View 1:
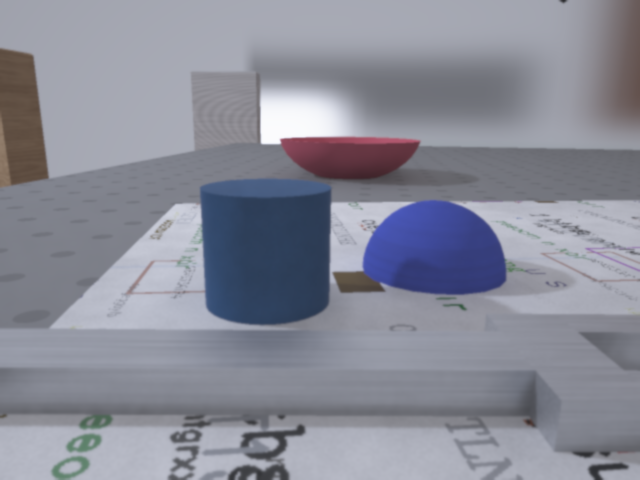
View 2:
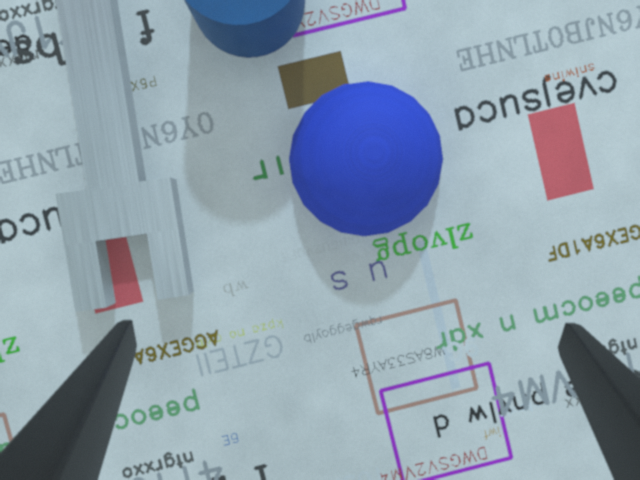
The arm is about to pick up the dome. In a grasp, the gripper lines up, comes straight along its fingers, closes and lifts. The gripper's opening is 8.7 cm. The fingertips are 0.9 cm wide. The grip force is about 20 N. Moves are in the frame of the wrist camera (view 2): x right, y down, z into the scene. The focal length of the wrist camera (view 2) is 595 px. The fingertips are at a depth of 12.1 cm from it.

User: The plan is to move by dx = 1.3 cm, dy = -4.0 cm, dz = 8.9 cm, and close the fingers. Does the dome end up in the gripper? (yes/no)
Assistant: no
